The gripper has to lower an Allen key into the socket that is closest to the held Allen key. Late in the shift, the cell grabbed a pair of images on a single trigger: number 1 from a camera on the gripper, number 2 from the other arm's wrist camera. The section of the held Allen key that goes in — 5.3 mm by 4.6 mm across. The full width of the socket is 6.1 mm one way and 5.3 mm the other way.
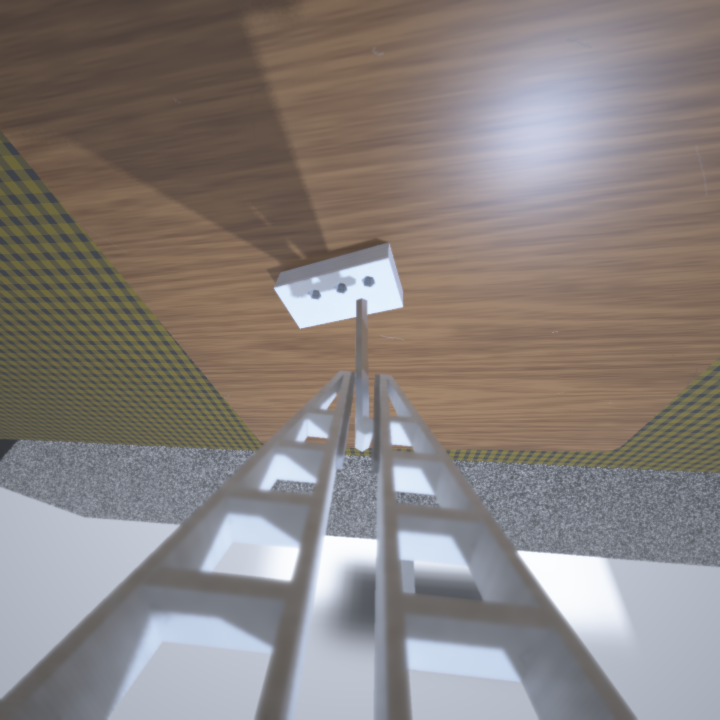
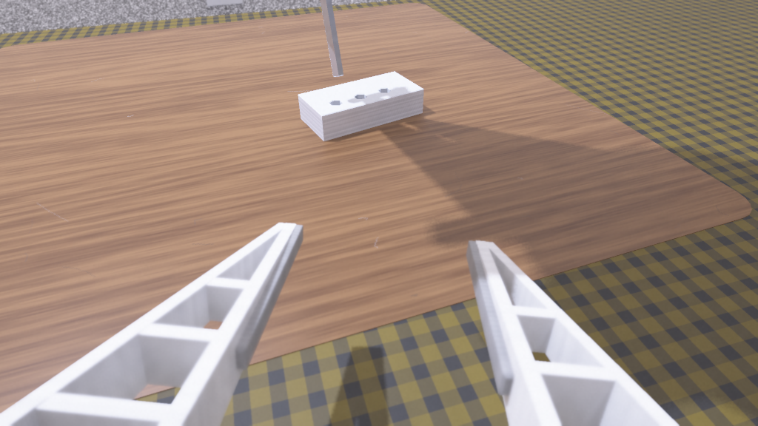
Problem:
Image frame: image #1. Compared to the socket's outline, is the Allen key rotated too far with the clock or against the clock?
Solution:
with

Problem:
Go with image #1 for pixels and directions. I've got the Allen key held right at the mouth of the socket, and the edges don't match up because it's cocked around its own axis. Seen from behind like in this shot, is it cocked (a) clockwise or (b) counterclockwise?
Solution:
a

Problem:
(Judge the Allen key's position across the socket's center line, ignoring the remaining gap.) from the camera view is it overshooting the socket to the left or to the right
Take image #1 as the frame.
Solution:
to the left

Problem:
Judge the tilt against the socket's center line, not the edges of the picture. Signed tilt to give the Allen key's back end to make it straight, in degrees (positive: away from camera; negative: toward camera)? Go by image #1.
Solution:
-13°

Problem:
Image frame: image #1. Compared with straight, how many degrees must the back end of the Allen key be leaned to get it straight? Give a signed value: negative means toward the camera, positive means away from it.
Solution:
-13°

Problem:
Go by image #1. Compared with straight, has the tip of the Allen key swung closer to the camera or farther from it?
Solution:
closer

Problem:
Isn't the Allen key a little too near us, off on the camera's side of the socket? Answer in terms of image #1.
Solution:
No

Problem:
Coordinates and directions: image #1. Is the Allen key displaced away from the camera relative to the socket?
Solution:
Yes

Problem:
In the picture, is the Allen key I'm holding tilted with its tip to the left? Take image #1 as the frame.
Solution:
Yes

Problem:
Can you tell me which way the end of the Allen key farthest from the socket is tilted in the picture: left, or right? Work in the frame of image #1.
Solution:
Right

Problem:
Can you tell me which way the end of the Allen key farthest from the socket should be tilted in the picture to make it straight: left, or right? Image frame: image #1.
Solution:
Left
